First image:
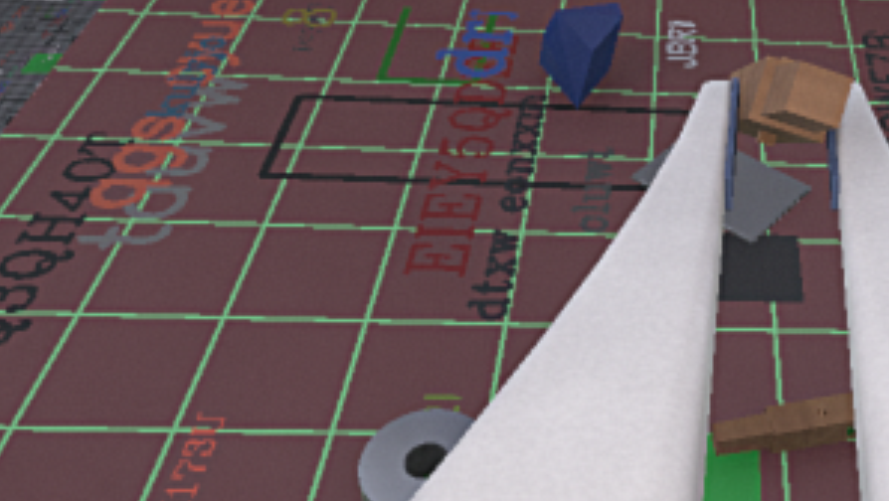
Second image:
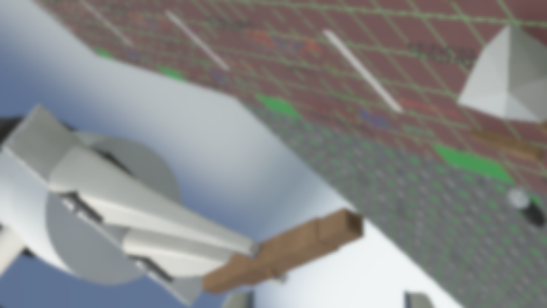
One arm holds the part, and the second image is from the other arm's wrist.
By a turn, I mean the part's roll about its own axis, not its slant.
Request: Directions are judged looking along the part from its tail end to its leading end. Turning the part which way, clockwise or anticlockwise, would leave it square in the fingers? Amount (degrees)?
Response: 18° anticlockwise
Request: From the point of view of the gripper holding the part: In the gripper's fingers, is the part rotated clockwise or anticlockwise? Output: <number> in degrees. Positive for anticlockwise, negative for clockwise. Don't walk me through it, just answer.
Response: -18
